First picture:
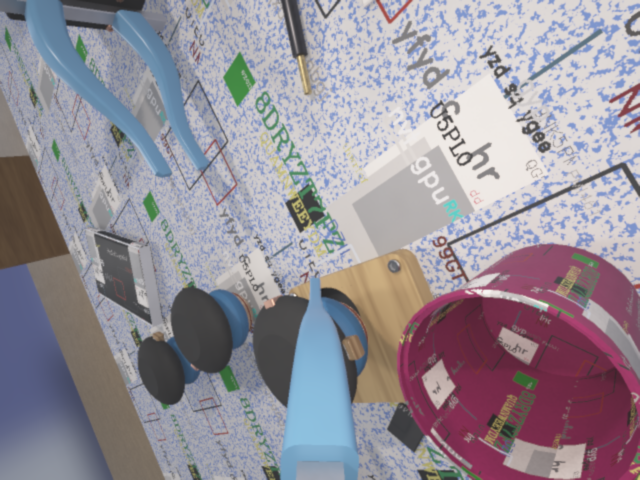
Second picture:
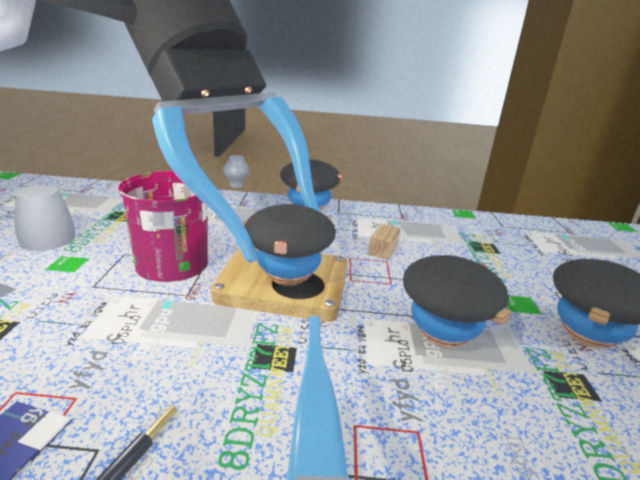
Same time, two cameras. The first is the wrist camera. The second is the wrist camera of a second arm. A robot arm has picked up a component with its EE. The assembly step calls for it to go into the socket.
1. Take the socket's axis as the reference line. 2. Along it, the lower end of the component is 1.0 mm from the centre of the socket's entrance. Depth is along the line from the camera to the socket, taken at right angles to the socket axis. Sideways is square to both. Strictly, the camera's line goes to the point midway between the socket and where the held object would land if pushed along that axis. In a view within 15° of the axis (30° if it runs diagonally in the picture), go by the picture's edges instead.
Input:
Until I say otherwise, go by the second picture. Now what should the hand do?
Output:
Shift the component 7 mm right and 6 mm closer to the camera. Then push it straight in.
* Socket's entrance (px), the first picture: (334, 319)
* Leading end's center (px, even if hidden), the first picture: (348, 327)
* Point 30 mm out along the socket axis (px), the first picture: (294, 343)
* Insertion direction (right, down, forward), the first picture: [0.66, -0.24, 0.71]
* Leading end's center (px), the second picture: (288, 277)
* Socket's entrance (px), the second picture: (298, 284)
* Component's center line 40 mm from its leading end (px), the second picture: (290, 222)
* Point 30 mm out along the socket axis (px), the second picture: (300, 243)
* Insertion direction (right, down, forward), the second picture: [-0.06, 0.90, 0.43]
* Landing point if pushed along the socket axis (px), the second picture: (288, 278)
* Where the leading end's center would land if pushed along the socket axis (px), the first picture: (349, 326)

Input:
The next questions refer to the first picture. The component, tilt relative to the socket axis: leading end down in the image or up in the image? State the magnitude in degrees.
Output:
0°
